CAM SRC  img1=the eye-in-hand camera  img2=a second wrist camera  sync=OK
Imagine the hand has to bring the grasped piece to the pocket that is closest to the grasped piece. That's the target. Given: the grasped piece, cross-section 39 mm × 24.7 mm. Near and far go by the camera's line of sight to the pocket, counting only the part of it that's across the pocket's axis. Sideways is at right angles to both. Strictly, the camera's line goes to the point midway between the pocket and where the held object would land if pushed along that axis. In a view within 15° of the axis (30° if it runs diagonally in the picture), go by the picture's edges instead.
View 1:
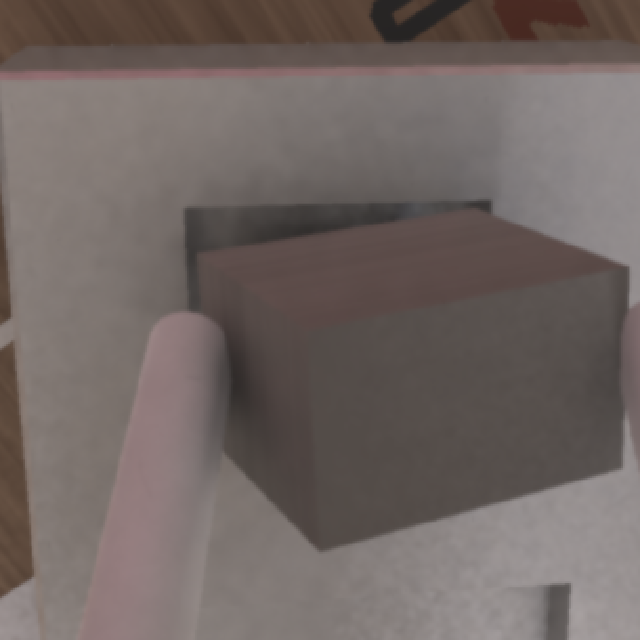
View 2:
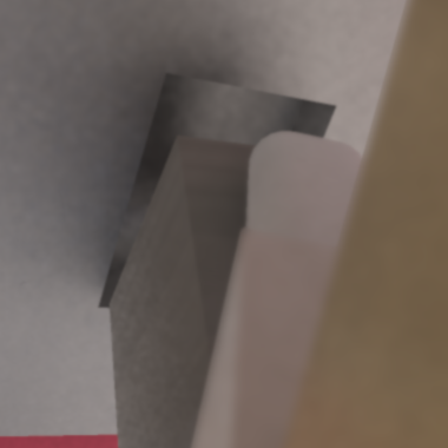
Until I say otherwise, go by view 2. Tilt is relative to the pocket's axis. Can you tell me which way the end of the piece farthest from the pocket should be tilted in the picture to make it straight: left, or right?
Right
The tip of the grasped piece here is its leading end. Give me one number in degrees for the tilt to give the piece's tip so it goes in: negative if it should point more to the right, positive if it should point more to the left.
+11°
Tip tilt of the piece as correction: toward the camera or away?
As correction, the tip should be tilted 14° away from the camera.
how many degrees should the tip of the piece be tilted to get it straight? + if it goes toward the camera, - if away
-14°
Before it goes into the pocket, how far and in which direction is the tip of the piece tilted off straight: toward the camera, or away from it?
14° toward the camera
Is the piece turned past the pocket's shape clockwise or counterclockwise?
counterclockwise
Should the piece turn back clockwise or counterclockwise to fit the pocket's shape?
clockwise
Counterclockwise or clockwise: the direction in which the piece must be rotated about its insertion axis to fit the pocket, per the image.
clockwise
